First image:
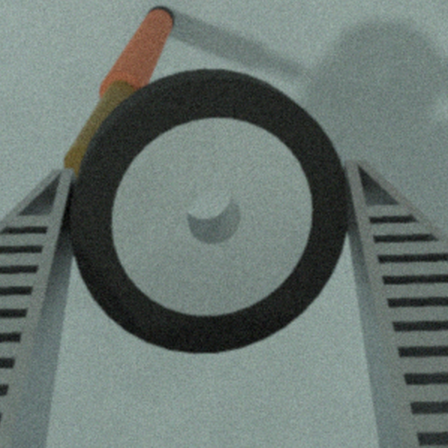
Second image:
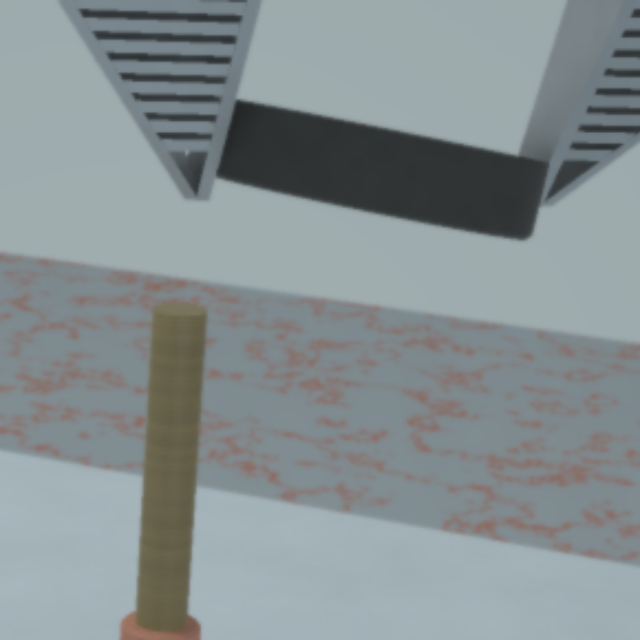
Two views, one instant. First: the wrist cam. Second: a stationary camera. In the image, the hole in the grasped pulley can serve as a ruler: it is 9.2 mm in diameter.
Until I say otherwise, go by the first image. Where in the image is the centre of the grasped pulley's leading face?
[206, 195]
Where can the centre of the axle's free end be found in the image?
[82, 163]
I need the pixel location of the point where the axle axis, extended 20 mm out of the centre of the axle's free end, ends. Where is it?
[58, 209]
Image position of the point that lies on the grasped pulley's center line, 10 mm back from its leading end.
[213, 215]
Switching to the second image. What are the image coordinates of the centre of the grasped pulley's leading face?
[366, 207]
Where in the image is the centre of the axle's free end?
[180, 309]
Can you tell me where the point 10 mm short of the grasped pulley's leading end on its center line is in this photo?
[381, 137]
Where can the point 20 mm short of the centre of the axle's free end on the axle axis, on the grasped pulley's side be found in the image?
[188, 170]
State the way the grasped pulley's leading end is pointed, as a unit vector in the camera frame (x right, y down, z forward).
[-0.20, 0.96, 0.21]
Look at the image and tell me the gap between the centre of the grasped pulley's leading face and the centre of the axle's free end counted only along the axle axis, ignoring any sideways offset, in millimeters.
15.4 mm
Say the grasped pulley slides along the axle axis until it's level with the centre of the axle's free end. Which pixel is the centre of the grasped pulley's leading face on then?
[356, 311]
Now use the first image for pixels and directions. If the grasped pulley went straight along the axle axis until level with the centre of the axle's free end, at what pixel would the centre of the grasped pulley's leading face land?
[208, 161]
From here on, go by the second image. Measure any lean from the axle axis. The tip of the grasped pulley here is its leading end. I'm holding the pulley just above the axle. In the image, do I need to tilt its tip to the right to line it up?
Yes
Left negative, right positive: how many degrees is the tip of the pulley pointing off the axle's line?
-8°
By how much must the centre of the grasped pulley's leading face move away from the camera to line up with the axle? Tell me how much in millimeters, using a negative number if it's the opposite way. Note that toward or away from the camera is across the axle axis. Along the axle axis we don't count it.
-6.6
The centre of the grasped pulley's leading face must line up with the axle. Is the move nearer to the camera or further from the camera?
nearer
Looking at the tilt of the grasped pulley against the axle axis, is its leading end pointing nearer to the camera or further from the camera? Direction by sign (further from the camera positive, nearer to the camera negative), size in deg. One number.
-8
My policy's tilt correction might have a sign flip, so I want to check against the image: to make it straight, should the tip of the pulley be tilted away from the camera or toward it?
The tip should be tilted away from the camera.
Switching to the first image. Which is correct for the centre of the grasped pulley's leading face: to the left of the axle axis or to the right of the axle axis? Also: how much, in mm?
right, 25.1 mm
